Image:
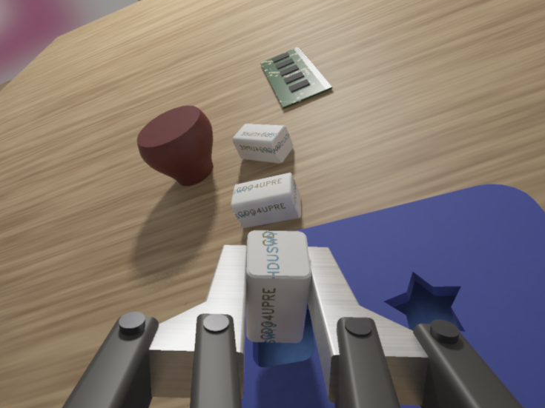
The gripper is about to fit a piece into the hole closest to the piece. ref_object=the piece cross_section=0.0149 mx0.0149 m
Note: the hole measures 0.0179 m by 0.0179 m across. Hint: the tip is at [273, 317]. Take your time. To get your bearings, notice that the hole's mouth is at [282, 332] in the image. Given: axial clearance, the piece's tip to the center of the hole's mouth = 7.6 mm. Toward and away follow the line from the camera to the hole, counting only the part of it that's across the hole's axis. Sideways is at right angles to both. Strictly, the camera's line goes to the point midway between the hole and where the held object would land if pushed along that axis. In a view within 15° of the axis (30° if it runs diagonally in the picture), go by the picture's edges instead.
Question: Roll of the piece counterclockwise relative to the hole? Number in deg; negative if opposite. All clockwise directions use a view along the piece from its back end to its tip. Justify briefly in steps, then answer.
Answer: Across its tip, its midline runs from [248, 317] to [298, 318]
Matched to the hole, that would run from [248, 317] to [298, 318]
So it's rolled about 0°
Answer: 0

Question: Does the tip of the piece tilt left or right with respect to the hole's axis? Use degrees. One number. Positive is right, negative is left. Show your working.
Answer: Tip at [273, 317]
20 mm back along its center line: [276, 269]
If it were straight, that would be at [247, 273]
The difference has a component of 27.1 px right
At about 4.01 px/mm, that's 27.1 / 4.01 = 6.8 mm
Its back end leans asin(6.8 / 20) = 20° that way, so its tip points left
Answer: -20
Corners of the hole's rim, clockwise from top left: [253, 310], [308, 298], [316, 358], [252, 369]
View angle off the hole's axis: 34 deg
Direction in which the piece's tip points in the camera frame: [0.00, 0.84, 0.54]
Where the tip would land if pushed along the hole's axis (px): [282, 332]
